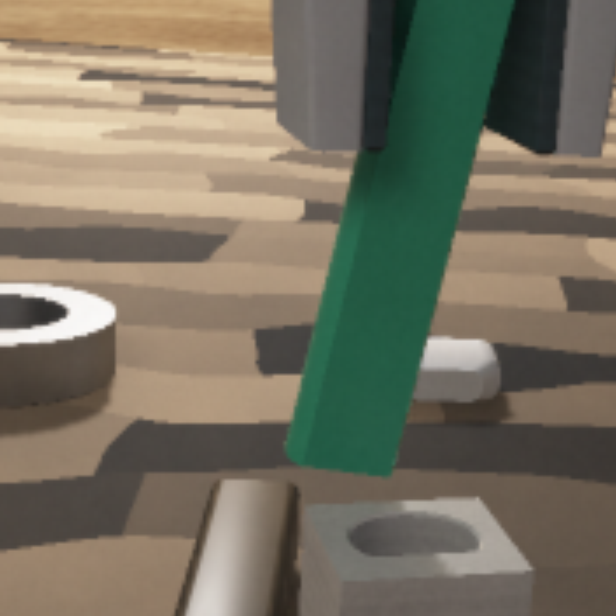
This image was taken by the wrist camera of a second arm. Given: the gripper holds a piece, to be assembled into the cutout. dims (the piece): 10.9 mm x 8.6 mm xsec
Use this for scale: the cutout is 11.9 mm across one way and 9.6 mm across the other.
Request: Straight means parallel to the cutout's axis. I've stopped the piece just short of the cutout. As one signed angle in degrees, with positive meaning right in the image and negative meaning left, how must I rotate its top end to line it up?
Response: -11°

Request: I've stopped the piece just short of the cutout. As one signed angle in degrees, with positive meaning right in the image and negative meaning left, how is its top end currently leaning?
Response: 11°

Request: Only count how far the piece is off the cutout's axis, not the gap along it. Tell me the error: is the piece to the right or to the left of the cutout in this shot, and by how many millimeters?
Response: To the left, 7.6 millimeters

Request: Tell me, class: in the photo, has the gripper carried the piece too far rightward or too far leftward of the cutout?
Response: It has carried it too far leftward.

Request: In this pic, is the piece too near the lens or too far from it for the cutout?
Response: Too far

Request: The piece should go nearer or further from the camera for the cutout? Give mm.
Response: Nearer, 12.2 mm.

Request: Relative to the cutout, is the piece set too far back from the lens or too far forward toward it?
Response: Too far back from the lens, 12.2 mm.
